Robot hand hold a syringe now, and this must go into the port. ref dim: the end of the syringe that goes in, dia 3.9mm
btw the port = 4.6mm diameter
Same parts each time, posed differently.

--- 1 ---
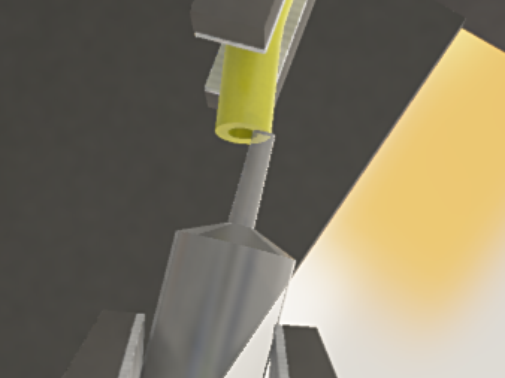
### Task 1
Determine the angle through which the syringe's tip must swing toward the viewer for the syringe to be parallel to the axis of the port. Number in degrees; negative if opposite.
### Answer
-12
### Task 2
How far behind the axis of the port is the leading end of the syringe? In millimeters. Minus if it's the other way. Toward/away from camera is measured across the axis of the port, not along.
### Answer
-6
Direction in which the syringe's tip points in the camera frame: [0.24, -0.97, -0.10]

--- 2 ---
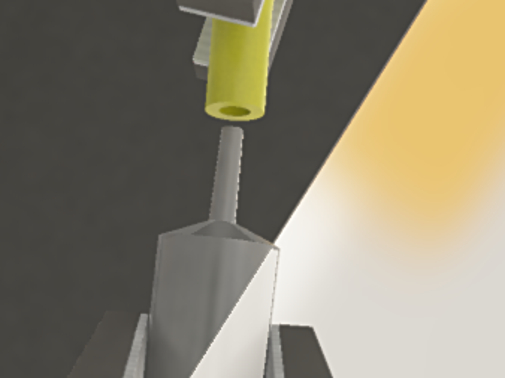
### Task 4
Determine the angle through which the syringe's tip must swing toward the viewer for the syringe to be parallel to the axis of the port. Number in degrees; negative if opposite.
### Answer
-4
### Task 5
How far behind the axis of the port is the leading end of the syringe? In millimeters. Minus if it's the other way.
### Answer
3
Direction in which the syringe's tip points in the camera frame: [0.11, -0.99, -0.05]

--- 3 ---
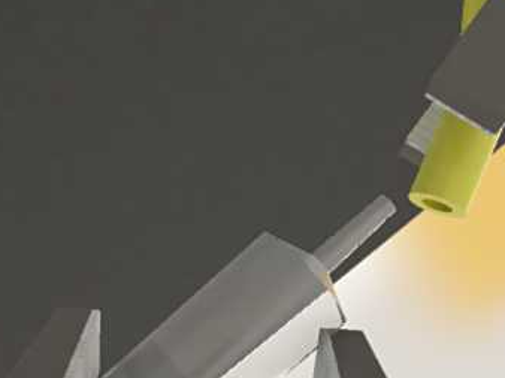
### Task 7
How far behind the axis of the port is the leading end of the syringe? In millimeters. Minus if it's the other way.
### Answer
3
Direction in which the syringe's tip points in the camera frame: [0.75, -0.67, -0.01]

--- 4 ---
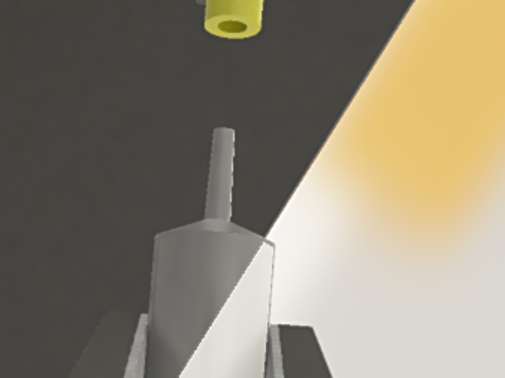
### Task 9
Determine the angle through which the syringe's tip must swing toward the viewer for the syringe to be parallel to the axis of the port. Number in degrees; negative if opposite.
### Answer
0
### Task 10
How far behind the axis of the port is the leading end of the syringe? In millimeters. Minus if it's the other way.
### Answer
0
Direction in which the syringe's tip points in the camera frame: [0.08, -1.00, 0.03]
